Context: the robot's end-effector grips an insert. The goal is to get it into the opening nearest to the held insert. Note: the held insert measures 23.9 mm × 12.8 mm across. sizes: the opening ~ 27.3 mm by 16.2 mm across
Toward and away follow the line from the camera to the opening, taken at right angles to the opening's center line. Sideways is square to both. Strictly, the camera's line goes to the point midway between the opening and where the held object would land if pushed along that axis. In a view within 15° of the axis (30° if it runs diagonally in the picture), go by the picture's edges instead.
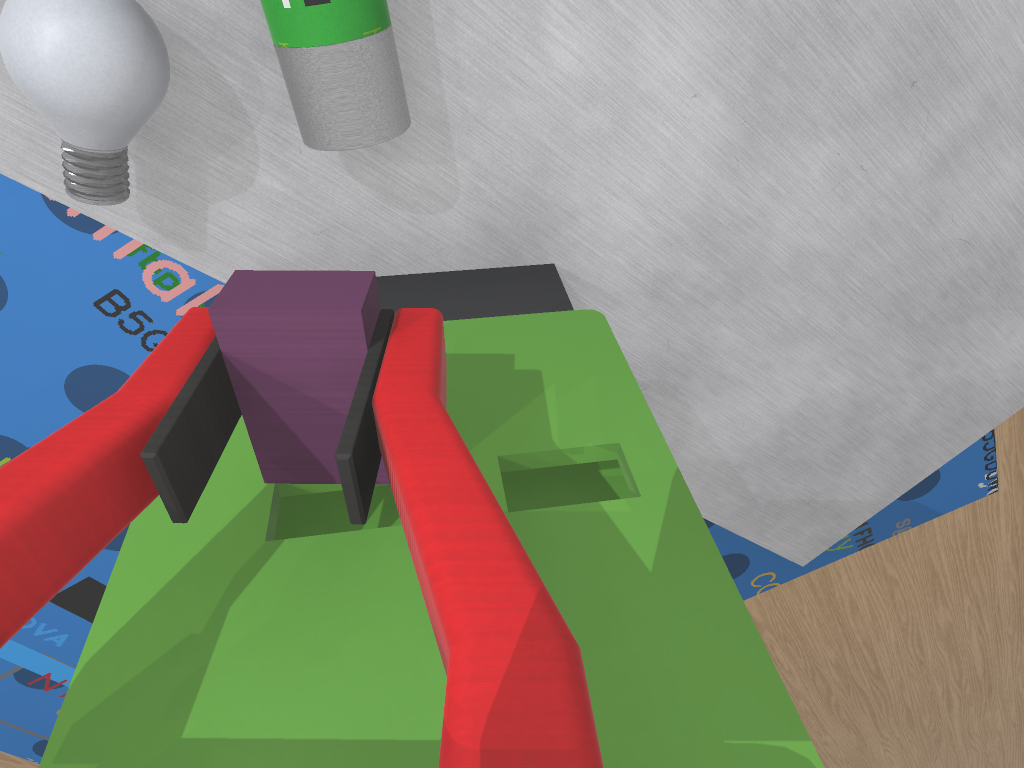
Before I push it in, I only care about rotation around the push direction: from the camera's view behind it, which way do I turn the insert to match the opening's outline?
Counterclockwise

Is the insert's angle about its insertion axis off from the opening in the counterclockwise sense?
No.

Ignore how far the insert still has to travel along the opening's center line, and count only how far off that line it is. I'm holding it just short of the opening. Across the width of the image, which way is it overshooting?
To the right.

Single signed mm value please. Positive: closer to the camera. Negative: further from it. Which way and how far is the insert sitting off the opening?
-4.0

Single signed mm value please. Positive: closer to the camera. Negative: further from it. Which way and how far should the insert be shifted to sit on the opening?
4.0

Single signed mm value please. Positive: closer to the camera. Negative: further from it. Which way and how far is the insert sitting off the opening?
-4.0
